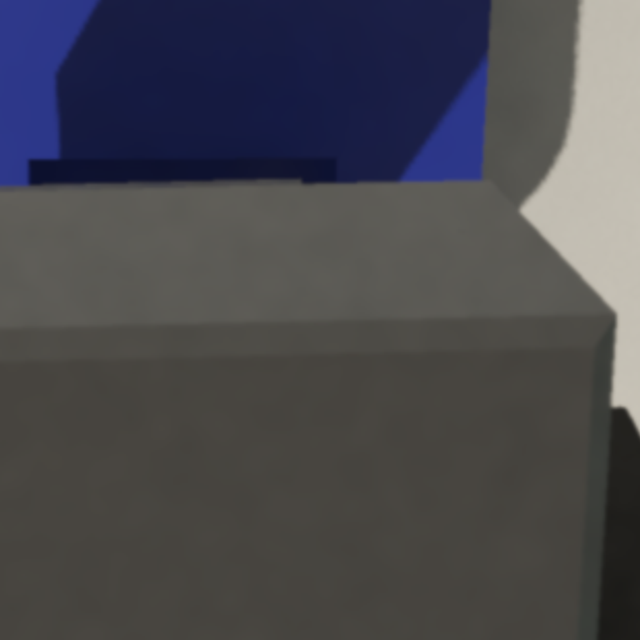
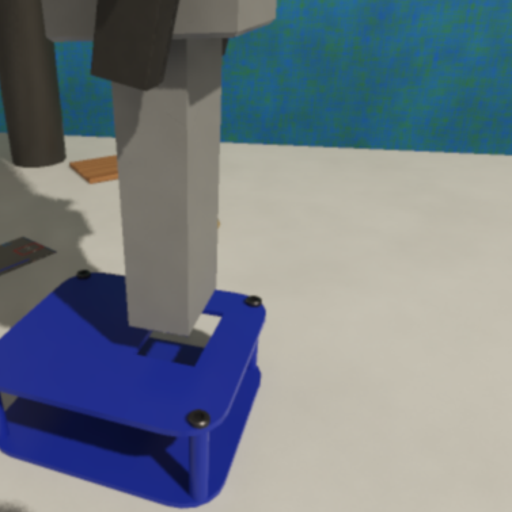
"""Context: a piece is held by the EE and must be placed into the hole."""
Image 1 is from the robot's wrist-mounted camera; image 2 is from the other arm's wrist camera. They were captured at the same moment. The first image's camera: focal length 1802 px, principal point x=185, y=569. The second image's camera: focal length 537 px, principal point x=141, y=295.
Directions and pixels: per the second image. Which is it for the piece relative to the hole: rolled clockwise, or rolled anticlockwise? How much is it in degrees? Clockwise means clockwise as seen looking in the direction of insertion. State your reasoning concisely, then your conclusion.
Across its leading end, its midline runs from x=149, y=302 to x=201, y=311
Matched to the hole, that would run from x=150, y=302 to x=201, y=311
So it's rolled about 1° anticlockwise
=> anticlockwise, 1°
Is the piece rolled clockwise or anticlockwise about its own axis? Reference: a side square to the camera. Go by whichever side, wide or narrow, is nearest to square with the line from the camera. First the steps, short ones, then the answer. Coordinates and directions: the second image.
Across its leading end, its midline runs from x=149, y=302 to x=201, y=311
Square to the camera, that would run from x=148, y=307 to x=202, y=306
So it's rolled about 19° clockwise
=> clockwise
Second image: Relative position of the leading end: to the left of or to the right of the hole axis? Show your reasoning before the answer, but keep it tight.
Leading end at x=175, y=306, hole at x=180, y=332
Gap along the axis ≈ 11.0 mm
Pushed straight in, it lands at x=175, y=337
Its miss has a component of 4.9 px to the left
Scale that way ≈ 3.26 px/mm
Offset = 4.9 / 3.26 = 1.5 mm
=> left
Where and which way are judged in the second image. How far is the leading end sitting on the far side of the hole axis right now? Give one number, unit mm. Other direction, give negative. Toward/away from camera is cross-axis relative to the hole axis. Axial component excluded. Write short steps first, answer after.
Leading end at x=175, y=306, hole at x=180, y=332
Gap along the axis ≈ 11.0 mm
Pushed straight in, it lands at x=175, y=337
Its miss has a component of 5.4 px nearer to the camera
Scale that way ≈ 1.81 px/mm
Offset = 5.4 / 1.81 = 3.0 mm
=> -3.0
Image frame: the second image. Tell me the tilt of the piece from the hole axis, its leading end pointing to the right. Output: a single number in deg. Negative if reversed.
0
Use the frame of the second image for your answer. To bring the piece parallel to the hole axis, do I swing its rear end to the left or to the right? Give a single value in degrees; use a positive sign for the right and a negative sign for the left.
0
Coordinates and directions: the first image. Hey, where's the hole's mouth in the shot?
x=182, y=254
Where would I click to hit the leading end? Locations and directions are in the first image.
x=147, y=273
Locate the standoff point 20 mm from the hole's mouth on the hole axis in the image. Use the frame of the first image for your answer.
x=181, y=298
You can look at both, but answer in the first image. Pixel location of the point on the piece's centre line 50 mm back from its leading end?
x=132, y=425
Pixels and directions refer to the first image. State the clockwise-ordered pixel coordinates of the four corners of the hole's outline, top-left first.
x=27, y=159, x=337, y=157, x=332, y=345, x=34, y=346
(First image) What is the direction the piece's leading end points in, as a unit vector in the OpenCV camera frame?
[0.00, -0.36, 0.93]
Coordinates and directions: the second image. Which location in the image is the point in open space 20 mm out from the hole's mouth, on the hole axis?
x=179, y=275
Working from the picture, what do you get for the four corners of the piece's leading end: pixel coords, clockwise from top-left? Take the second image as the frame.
x=165, y=281, x=213, y=288, x=186, y=336, x=132, y=326
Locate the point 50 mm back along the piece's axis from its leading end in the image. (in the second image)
x=171, y=135
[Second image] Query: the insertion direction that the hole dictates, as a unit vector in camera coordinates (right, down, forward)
[0.05, 0.87, 0.49]
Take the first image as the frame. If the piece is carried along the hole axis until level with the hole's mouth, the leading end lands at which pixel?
x=149, y=250
